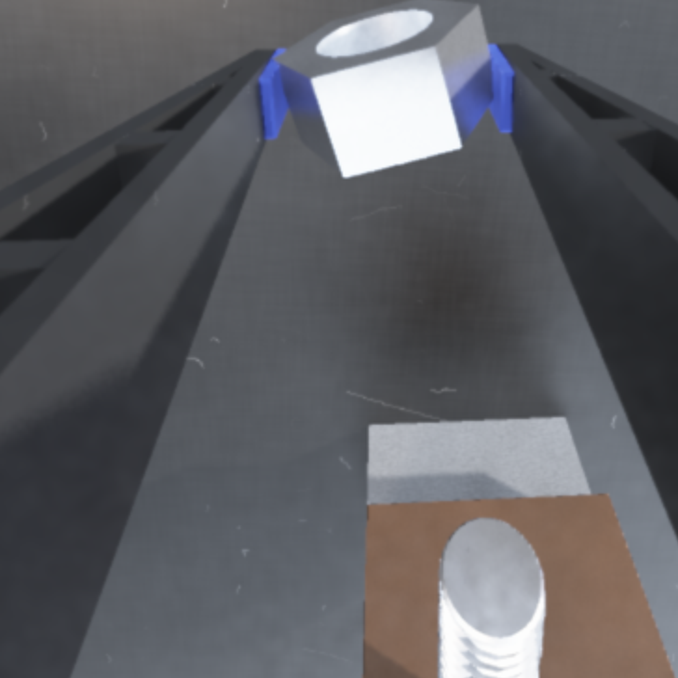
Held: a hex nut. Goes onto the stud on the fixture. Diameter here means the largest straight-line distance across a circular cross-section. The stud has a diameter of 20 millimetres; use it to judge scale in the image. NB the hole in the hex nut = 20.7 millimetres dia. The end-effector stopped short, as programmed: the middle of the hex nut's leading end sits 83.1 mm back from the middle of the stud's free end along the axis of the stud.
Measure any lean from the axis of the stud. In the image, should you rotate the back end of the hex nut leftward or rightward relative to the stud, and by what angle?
Rightward, 14°
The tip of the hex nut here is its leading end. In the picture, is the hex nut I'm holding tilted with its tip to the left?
No
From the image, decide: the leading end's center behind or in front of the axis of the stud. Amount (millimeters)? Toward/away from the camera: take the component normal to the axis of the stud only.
behind, 19.5 mm
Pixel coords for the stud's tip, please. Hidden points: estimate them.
(491, 573)
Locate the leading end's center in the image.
(399, 118)
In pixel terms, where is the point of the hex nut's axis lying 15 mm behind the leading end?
(377, 42)
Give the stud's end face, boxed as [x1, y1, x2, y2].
[443, 518, 541, 638]
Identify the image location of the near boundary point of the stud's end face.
(495, 638)
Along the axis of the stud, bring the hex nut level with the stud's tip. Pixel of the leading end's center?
(405, 458)
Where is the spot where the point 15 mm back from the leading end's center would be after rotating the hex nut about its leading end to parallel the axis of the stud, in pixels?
(398, 39)
